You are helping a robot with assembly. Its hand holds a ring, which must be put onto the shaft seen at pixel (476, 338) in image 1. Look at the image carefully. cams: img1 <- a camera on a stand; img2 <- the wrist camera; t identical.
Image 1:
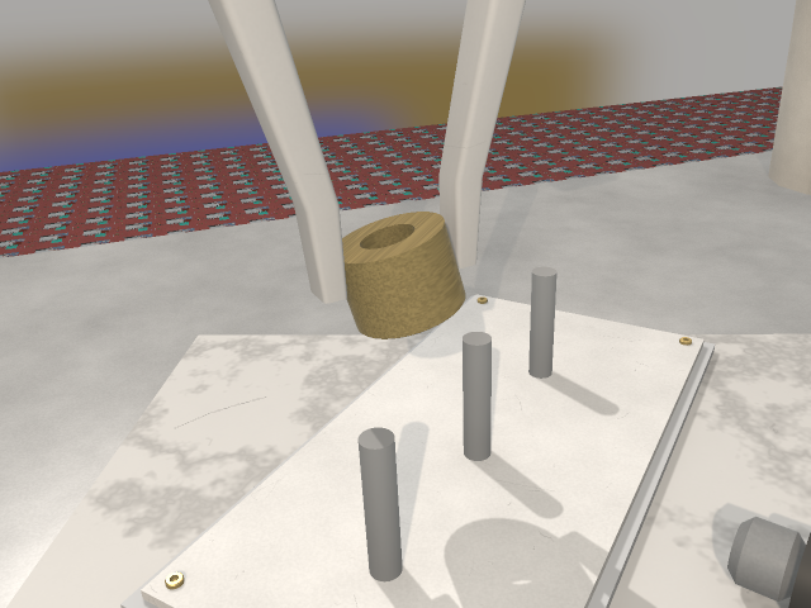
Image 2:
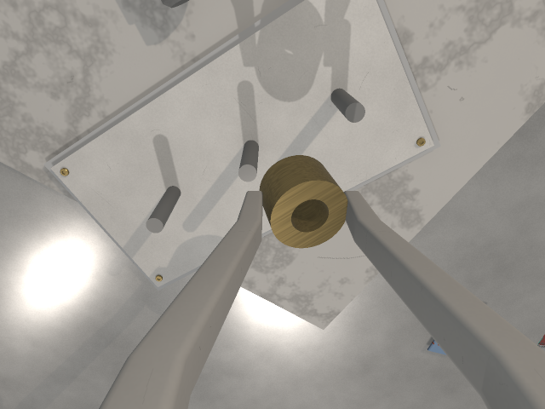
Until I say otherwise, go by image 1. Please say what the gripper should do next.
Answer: Tilt the ring's rear end 14 deg to the right, pivoting on its leading end. Move the ring 17 mm to the right and 9 mm further from the camera. Then slide it straight on.
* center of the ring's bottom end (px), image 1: (411, 309)
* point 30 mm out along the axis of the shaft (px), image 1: (476, 233)
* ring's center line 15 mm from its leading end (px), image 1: (393, 256)
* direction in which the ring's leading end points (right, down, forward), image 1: [0.28, 0.87, 0.41]
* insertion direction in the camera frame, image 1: [0.04, 0.90, 0.43]
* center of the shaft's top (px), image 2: (247, 173)
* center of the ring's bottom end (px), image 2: (294, 187)
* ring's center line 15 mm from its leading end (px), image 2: (305, 208)
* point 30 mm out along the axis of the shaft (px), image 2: (243, 203)
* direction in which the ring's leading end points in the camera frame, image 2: [-0.21, -0.53, 0.82]
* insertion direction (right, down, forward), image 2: [0.00, -0.44, 0.90]
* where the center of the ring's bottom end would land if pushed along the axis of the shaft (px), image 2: (292, 175)
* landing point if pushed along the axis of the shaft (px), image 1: (413, 356)
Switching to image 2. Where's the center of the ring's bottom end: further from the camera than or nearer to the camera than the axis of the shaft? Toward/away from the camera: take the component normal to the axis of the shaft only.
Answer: further
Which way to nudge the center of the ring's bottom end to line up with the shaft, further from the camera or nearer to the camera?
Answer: nearer
